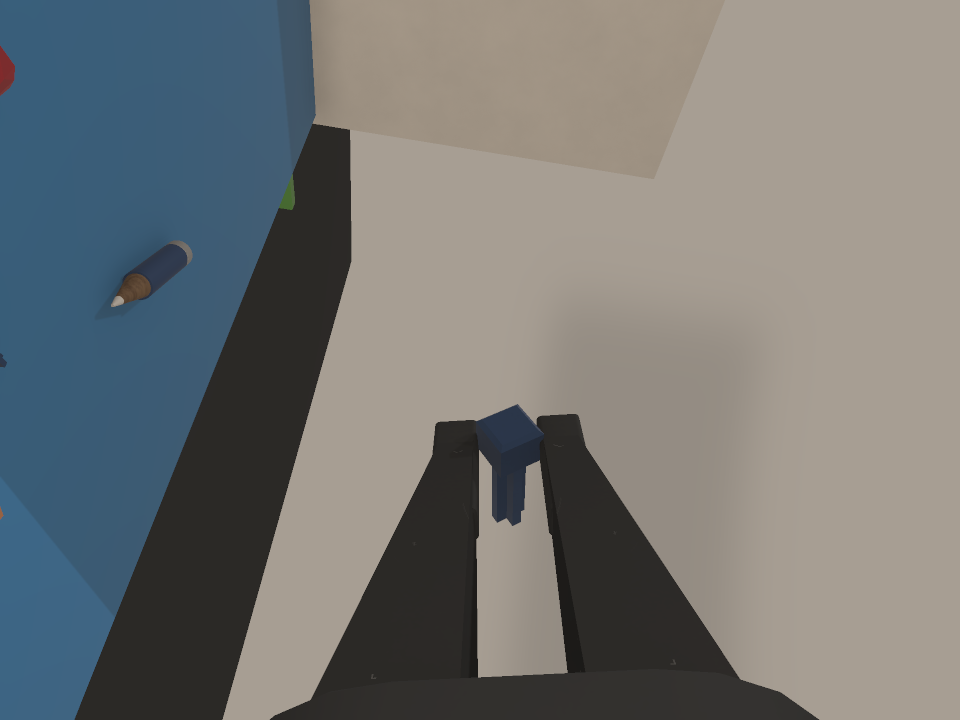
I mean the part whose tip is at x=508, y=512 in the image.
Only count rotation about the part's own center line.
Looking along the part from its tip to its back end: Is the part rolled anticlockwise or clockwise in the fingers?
Clockwise
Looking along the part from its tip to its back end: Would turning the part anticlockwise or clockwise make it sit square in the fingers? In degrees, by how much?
Anticlockwise, 29°
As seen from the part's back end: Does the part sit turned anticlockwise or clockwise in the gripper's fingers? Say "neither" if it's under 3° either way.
Anticlockwise
